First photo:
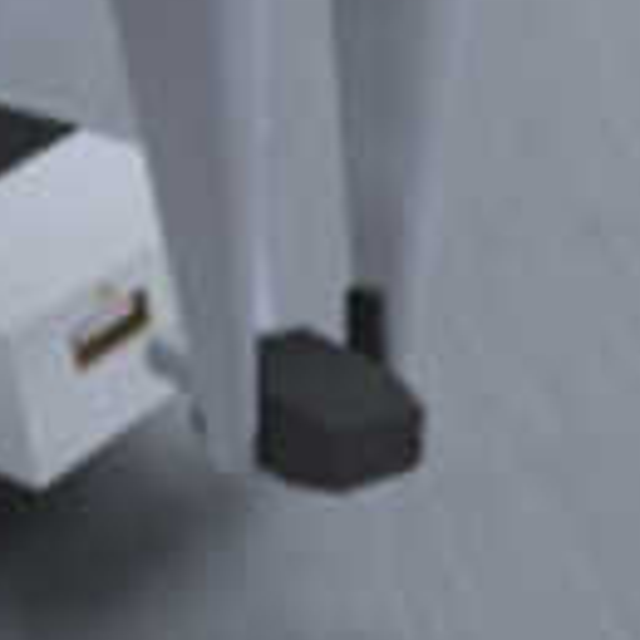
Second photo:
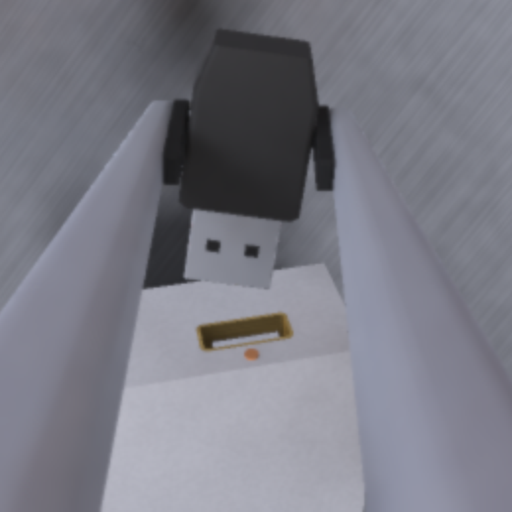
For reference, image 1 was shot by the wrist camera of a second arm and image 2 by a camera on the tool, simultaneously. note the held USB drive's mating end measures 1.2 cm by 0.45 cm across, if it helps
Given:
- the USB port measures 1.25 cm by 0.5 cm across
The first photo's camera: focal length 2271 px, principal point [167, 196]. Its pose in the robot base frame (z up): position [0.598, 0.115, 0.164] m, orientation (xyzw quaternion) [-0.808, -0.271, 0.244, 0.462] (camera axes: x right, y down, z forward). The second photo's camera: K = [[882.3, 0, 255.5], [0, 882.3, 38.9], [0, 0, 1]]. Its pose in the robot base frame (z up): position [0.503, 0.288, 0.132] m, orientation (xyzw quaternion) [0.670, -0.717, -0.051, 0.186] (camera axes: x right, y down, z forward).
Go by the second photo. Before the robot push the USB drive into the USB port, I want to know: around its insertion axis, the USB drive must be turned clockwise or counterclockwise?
Counterclockwise

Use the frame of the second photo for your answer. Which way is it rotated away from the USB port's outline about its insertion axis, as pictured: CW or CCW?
CW

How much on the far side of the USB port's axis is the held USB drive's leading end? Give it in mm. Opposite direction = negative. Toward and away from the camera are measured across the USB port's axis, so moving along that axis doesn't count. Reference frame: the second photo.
-0.6

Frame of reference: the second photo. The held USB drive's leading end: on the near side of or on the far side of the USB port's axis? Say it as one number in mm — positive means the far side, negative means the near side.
-0.6

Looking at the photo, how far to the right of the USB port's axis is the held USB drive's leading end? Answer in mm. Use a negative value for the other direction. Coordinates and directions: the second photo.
-2.0

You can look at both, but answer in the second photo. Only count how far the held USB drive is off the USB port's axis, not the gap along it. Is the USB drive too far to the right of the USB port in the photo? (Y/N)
N

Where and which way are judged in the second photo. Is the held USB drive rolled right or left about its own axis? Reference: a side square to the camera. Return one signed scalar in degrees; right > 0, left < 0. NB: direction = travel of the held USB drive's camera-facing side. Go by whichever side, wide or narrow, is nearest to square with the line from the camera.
2

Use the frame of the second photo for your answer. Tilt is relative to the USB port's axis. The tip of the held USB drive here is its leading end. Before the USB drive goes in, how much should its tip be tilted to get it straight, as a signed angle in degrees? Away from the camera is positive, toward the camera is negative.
+2°

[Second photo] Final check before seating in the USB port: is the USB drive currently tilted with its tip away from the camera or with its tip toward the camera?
It is tilted with its tip 2° toward the camera.

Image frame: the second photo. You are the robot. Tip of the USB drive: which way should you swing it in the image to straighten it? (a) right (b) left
a
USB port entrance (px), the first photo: [111, 329]
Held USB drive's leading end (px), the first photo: [184, 340]
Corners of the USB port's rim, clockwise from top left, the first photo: [72, 335], [143, 287], [149, 323], [79, 371]
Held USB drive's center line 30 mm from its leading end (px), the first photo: [353, 434]
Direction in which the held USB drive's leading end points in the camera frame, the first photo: [-0.60, -0.30, 0.74]
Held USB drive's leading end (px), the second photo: [227, 276]
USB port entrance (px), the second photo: [244, 331]
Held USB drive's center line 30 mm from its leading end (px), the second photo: [258, 75]
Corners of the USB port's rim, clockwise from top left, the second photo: [199, 327], [282, 314], [290, 335], [204, 349]
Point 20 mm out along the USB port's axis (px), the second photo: [239, 210]
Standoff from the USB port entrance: 9.9 mm
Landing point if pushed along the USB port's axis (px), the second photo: [230, 335]
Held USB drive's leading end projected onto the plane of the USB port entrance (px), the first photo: [123, 319]
